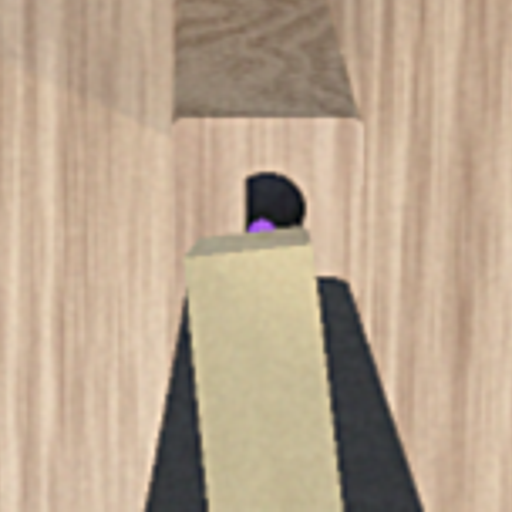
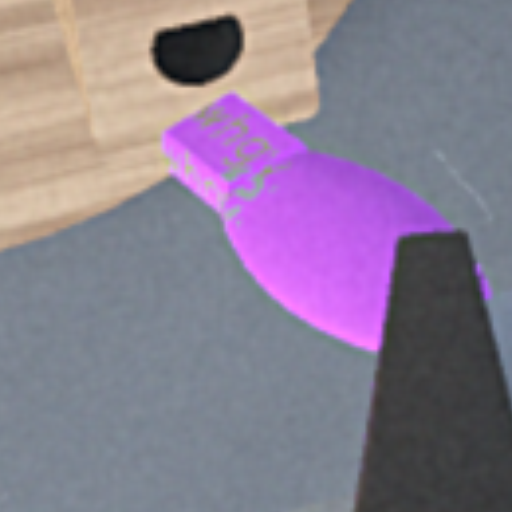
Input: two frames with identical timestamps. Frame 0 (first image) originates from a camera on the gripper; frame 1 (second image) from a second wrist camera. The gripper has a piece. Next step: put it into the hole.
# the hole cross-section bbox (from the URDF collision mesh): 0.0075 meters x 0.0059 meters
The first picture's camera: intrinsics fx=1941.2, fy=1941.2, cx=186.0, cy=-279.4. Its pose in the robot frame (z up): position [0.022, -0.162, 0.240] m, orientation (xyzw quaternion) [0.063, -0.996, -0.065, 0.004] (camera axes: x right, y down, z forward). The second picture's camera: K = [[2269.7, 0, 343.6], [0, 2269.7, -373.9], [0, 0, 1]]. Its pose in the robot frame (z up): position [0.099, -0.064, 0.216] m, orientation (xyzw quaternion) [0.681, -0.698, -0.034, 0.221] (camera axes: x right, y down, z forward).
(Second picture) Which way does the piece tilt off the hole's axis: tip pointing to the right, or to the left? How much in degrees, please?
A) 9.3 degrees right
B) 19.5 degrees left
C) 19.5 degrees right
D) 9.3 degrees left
B
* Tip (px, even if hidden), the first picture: [270, 282]
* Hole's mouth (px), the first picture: [266, 209]
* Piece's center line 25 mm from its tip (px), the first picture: [268, 307]
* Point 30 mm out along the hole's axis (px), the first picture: [282, 354]
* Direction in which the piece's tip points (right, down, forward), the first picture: [0.05, 0.21, 0.98]
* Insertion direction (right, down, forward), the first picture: [0.00, -0.13, 0.99]
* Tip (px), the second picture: [203, 132]
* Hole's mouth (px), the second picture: [197, 45]
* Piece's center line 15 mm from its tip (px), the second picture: [317, 221]
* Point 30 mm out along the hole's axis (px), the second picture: [290, 279]
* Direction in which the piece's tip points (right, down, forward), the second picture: [-0.56, -0.22, 0.80]
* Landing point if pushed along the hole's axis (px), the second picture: [172, 49]
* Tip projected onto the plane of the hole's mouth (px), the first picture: [264, 230]
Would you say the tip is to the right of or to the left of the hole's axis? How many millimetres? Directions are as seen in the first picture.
Left, 0.4 mm
